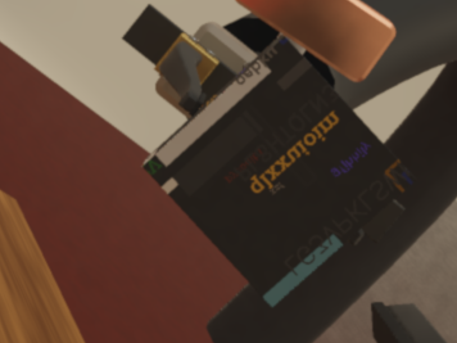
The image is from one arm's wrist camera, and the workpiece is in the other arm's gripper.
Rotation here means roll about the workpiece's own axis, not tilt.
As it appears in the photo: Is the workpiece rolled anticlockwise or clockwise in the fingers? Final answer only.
clockwise
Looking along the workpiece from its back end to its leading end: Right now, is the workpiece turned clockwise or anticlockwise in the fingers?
anticlockwise
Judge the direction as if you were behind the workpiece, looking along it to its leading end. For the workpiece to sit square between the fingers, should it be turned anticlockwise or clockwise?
clockwise
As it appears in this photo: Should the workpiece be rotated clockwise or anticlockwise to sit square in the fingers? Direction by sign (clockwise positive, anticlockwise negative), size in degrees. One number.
-9
